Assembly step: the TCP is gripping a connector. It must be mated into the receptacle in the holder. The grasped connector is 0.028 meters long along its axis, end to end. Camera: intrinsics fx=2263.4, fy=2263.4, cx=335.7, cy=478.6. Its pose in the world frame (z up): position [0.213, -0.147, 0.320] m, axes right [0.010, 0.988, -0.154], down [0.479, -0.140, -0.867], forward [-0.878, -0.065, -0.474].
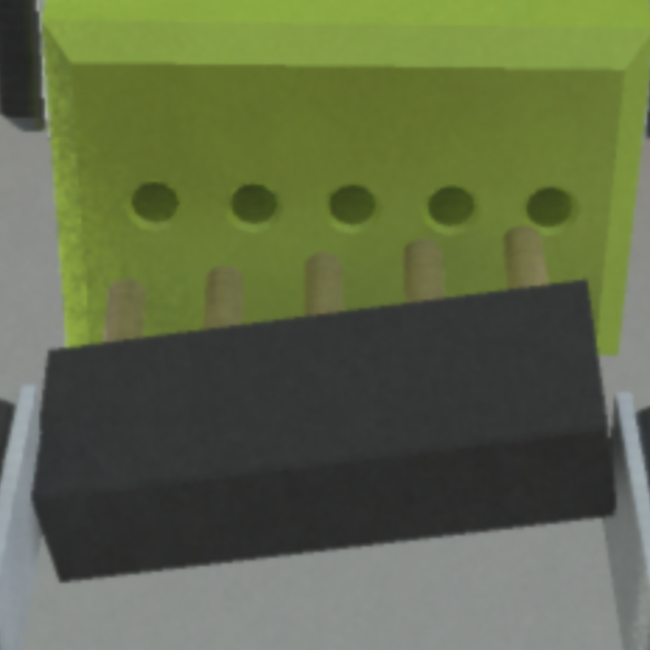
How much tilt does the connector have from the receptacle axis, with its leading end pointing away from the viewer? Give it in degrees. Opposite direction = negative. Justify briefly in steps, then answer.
If it were straight, the connector would be seen about 34° from end-on
It's seen about 38° from end-on
Its back end leans 38 - 34 = 4° away from the viewer, so its leading end points toward the viewer
=> -4

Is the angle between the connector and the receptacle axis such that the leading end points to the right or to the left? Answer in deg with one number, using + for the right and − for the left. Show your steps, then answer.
Leading end at (323, 267)
20 mm back along its center line: (324, 435)
If it were straight, that would be at (320, 419)
The difference has a component of 3.8 px to the right
At about 13.63 px/mm, that's 3.8 / 13.63 = 0.3 mm
Its back end leans asin(0.3 / 20) = 1° that way, so its leading end points to the left
=> -1

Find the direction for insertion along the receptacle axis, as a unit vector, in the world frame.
[-0.98, 0.04, 0.18]

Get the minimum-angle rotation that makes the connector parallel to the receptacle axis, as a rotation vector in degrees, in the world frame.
[0, -4, 0]

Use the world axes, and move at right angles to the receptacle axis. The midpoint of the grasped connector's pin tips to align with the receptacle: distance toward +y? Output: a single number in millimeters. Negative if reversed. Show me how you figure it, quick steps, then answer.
Move to the right ≈ 2.3 mm, along [0.01, 0.99, -0.16]
Move away from the viewer ≈ -2.6 mm, along [-0.18, -0.15, -0.97]
y: 2.3 × 0.99 + -2.6 × -0.15 = 2.7 mm
=> 2.7

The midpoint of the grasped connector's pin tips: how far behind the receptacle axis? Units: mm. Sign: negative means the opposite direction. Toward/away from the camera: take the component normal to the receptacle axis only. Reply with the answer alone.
2.6

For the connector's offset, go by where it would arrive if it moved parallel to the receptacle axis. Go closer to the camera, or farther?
Closer.

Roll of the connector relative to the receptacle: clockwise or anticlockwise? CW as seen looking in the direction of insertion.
anticlockwise

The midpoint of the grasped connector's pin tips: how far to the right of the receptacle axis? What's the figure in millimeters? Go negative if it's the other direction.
-2.3

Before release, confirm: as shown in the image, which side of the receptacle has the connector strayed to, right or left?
Left

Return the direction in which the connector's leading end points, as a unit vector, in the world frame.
[-0.97, 0.04, 0.25]

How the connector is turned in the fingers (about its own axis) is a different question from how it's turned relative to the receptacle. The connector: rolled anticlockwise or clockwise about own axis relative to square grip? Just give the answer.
anticlockwise

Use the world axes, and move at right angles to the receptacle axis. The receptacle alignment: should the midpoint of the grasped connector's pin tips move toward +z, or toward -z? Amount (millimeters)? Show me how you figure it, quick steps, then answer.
Move to the right ≈ 2.3 mm, along [0.01, 0.99, -0.16]
Move away from the viewer ≈ -2.6 mm, along [-0.18, -0.15, -0.97]
z: 2.3 × -0.16 + -2.6 × -0.97 = 2.2 mm
=> +z, 2.2 mm

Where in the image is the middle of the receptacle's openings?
(352, 208)

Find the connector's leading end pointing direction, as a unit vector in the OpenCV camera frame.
[-0.01, -0.68, 0.73]

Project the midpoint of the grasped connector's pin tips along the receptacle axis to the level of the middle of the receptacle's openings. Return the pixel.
(323, 234)
